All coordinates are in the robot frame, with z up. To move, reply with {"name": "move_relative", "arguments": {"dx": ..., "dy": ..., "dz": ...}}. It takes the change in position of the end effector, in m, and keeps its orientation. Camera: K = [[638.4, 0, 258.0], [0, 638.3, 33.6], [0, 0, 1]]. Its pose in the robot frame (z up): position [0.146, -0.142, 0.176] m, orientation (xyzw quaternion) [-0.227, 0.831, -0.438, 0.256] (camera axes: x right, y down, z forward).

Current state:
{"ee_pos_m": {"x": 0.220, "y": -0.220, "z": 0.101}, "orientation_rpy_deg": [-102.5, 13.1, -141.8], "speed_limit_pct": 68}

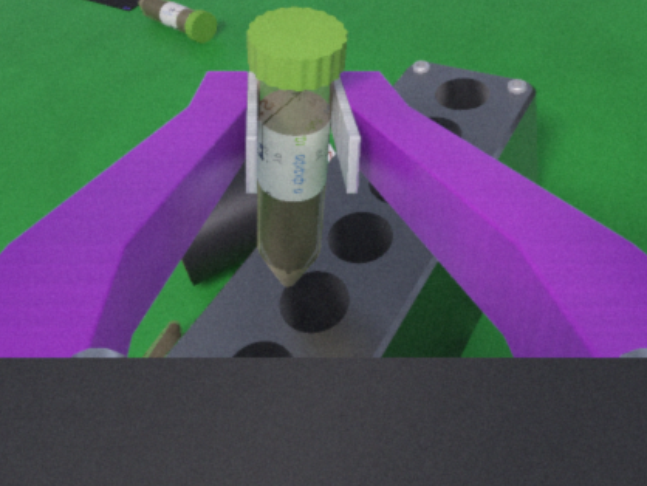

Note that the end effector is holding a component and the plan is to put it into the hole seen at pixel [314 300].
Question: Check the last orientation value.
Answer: [-102.5, 13.1, -141.8]
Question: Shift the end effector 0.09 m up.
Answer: {"name": "move_relative", "arguments": {"dx": 0.000, "dy": 0.000, "dz": 0.090}}
